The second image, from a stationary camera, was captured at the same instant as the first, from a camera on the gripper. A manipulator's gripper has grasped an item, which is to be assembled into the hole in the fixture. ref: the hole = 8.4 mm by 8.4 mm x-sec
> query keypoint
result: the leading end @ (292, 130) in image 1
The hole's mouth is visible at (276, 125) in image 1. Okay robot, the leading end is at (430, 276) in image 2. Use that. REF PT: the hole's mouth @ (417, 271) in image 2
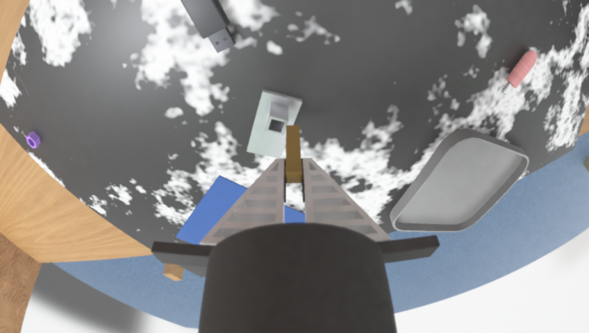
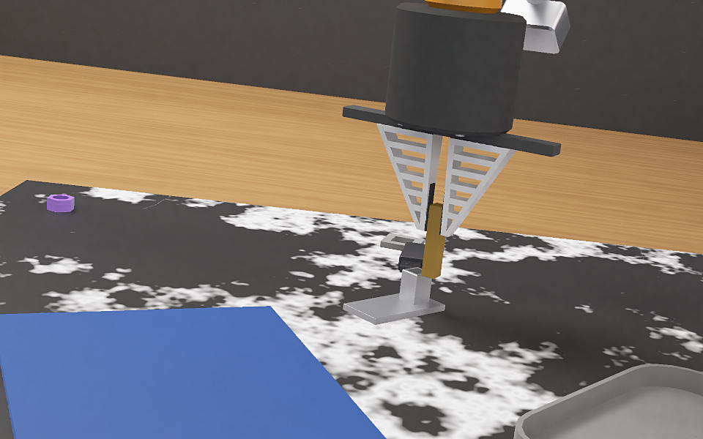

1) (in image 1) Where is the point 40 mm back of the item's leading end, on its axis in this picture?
(293, 177)
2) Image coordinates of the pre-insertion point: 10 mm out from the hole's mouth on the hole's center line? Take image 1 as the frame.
(275, 135)
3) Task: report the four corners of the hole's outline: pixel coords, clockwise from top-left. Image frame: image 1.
(271, 118), (284, 122), (281, 132), (268, 129)
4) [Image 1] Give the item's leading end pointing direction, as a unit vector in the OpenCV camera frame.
[-0.02, -0.70, 0.71]
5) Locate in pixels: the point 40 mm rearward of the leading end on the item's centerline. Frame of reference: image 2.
(439, 206)
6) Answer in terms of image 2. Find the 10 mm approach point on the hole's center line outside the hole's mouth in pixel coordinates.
(419, 254)
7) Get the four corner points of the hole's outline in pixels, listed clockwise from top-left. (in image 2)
(406, 269), (417, 268), (428, 272), (417, 274)
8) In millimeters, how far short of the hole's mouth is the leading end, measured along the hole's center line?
0.2 mm
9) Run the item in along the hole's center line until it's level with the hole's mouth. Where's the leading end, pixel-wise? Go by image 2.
(430, 276)
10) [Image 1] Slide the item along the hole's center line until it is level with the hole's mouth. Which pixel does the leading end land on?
(292, 129)
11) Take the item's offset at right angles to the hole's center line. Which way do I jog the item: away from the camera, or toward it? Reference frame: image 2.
away
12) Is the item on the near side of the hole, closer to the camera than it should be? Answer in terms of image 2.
Yes
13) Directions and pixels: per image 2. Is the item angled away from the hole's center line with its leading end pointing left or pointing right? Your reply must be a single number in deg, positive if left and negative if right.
0
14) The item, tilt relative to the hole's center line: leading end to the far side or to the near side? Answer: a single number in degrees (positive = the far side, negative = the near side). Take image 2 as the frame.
0
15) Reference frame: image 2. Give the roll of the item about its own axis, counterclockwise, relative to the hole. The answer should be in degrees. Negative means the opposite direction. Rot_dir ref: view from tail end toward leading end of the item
19
